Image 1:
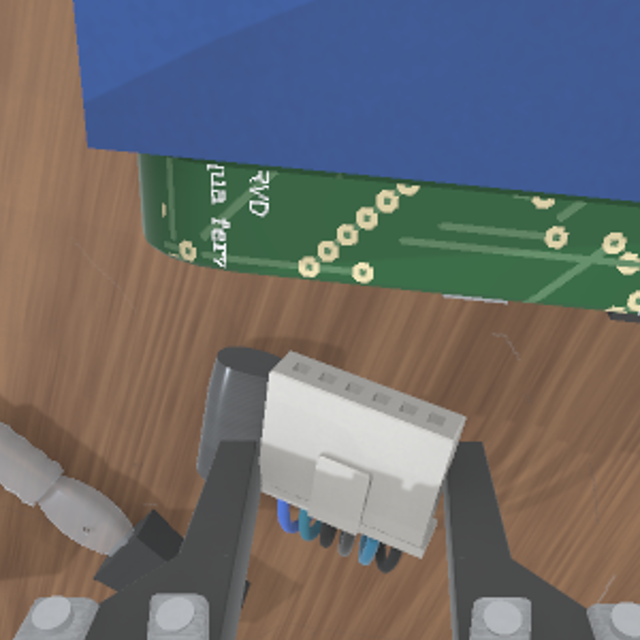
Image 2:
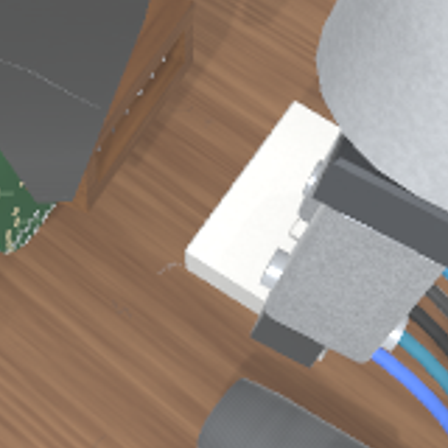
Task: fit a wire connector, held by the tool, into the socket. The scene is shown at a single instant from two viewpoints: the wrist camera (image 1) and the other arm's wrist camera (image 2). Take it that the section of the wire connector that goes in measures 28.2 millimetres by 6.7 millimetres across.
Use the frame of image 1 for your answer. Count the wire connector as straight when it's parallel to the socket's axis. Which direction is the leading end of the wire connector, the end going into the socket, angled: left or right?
right

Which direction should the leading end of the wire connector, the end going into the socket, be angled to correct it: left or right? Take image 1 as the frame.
left

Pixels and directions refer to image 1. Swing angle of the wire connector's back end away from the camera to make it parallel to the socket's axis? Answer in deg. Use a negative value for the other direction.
-9

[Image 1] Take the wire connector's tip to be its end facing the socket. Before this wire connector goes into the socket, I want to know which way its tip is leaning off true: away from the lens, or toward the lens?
Toward the lens

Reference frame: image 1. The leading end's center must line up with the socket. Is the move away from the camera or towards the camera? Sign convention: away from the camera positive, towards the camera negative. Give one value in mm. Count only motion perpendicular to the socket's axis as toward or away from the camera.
1

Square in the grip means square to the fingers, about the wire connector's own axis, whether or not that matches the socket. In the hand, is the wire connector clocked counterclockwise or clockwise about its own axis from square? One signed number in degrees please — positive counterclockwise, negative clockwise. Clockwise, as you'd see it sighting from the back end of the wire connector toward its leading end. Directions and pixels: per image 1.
20

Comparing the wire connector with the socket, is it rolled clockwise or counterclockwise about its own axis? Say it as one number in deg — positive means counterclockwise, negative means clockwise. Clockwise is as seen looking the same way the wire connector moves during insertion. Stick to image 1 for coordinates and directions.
15
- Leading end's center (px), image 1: (368, 393)
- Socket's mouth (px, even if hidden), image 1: (442, 262)
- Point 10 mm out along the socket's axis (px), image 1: (433, 332)
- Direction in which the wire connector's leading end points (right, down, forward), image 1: [0.17, -0.78, -0.60]
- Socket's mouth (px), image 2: (142, 105)
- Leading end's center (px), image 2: (239, 183)
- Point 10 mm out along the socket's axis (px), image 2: (201, 127)
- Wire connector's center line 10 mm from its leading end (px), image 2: (298, 219)
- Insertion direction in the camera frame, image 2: [-0.90, -0.36, 0.25]
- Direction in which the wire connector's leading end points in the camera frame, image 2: [-0.83, -0.52, 0.20]
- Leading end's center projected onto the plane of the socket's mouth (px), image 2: (116, 136)
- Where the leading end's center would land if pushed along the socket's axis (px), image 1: (379, 257)

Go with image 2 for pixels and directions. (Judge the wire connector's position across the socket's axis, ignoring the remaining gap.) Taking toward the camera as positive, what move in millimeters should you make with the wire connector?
-6 mm

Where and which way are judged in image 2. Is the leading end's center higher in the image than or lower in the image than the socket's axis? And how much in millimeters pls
Lower, 6 mm

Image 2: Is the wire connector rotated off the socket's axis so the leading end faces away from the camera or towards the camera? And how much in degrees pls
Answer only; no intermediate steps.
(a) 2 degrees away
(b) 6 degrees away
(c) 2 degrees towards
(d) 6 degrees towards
c

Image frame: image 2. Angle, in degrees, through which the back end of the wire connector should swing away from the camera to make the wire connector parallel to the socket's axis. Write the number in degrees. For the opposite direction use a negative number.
-2
